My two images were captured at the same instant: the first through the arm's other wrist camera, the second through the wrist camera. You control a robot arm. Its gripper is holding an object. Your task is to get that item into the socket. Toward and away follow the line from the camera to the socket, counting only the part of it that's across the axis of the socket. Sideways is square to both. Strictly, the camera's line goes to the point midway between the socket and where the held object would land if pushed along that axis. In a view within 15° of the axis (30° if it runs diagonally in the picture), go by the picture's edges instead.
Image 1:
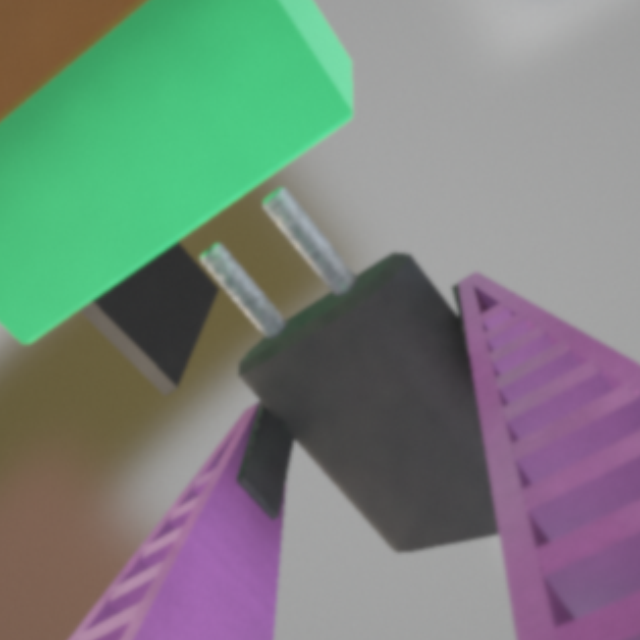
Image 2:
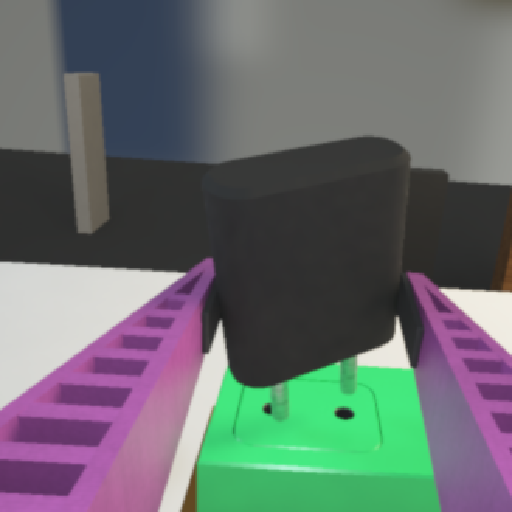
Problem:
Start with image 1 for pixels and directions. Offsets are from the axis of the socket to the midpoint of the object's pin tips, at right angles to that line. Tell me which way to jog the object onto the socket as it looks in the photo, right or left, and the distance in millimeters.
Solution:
Right, 2.7 millimeters
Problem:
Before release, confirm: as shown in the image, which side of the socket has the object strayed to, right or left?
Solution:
Left
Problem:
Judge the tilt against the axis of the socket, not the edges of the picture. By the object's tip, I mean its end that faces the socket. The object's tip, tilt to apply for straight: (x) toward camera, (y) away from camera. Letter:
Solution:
x
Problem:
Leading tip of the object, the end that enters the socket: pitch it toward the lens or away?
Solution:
Toward the lens
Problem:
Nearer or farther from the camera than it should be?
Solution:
nearer
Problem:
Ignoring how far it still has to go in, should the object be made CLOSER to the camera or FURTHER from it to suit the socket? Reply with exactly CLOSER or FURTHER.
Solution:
FURTHER
